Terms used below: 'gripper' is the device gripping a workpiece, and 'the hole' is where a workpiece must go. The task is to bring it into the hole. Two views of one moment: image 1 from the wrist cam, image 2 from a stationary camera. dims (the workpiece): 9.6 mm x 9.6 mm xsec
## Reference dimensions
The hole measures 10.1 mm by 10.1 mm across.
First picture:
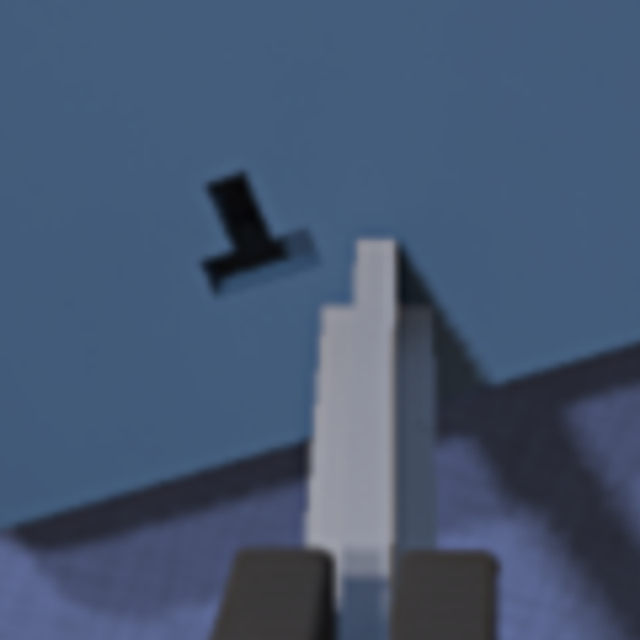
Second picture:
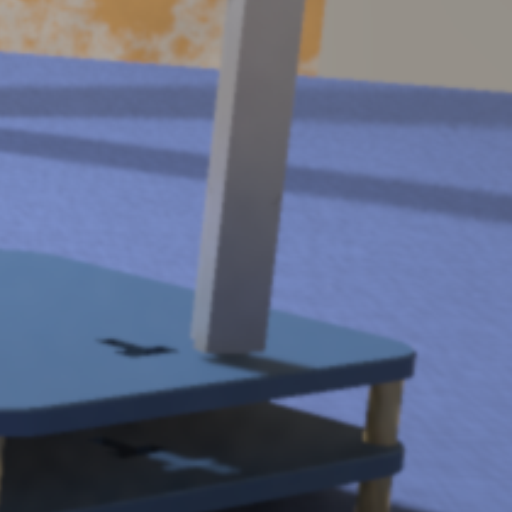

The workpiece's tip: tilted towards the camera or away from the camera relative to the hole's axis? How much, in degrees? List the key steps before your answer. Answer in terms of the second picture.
If it were straight, the workpiece would be seen about 79° from end-on
It's seen about 79° from end-on
Its tail end leans 79 - 79 = 0°
So: 0°
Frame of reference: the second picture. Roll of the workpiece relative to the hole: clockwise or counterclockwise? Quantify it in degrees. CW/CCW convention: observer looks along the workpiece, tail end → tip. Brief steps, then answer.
Across its tip, its midline runs from [187, 345] to [246, 345]
Matched to the hole, that would run from [195, 348] to [239, 342]
So it's rolled about 18° clockwise
So: clockwise, 18°
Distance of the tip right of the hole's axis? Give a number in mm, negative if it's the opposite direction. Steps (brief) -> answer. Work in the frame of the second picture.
Tip at [217, 345], hole at [130, 347]
Gap along the axis ≈ 1.2 mm
Pushed straight in, it lands at [216, 353]
Its miss has a component of 86.6 px right
Scale that way ≈ 7.21 px/mm
Offset = 86.6 / 7.21 = 12.0 mm
So: +12.0
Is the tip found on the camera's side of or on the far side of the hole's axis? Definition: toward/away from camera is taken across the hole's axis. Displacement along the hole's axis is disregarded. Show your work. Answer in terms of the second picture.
The second picture: tip at [217, 345], hole at [130, 347]
The first picture: tip at [377, 289], hole at [247, 230]
Let g be the gap along the axis, d the offset away from the second picture's camera, and s the offset to the right in the second picture
s ≈ 12.0 mm
In the second picture it looks 1.4 mm out along the axis: 0.98 g + 0.19 d = 1.4
In the first picture it looks 2.6 mm out along the axis: 0.42 g - 0.86 d + 0.29 s = 2.6
Solving: g = 1.1 mm, d = 1.6 mm
So: far side
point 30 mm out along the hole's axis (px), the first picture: [217, 401]
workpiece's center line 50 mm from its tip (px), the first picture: [368, 625]
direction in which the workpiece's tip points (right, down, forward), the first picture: [-0.07, -0.62, 0.78]
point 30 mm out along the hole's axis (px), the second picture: [151, 131]
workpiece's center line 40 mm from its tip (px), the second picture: [249, 57]
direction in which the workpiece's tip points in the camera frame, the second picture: [-0.10, 0.97, 0.21]
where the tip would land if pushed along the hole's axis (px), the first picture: [377, 283]
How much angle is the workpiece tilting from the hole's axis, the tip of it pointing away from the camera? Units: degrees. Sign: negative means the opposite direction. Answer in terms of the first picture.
0
